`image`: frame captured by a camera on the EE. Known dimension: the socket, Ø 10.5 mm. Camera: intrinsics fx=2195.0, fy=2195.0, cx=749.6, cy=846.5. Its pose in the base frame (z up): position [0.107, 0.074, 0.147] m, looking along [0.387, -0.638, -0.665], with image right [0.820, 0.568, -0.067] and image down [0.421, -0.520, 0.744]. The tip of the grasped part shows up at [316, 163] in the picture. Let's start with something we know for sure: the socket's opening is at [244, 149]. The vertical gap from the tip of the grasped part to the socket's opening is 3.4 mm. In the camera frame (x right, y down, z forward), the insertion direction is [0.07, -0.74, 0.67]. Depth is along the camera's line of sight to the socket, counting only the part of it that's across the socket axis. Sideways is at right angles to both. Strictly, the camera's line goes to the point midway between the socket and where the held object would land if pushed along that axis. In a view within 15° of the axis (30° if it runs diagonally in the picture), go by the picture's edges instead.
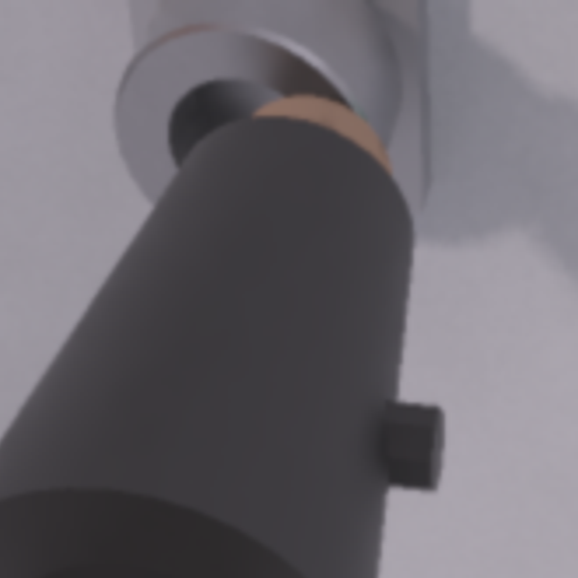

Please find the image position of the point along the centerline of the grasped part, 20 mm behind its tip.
[253, 342]
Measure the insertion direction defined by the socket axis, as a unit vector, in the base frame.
[0.00, 0.00, -1.00]
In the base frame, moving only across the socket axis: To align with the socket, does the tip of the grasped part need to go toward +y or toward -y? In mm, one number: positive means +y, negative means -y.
-4.3
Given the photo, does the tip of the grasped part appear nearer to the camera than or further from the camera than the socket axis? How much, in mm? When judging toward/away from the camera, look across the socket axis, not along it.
3.7 mm nearer
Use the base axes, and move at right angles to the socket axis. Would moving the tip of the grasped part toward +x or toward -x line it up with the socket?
-x
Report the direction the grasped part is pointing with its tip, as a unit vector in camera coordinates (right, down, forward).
[0.06, -0.75, 0.66]
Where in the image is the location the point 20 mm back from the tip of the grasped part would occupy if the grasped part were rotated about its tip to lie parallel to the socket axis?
[251, 341]
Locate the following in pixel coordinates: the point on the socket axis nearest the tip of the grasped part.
[233, 176]
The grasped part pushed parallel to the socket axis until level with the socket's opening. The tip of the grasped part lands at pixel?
[326, 136]
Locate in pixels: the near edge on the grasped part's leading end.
[340, 105]
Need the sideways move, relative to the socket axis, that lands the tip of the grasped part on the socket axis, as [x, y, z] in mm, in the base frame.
[-4.1, -4.3, 0.0]
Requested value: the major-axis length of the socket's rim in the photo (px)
163
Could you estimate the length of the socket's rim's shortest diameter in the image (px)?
128
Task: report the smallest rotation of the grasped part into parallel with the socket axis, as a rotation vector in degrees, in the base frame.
[0, 0, 0]
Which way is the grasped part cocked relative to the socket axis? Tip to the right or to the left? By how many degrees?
0.5° left
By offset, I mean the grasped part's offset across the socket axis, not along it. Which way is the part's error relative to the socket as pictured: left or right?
Right
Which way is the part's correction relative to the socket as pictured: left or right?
Left
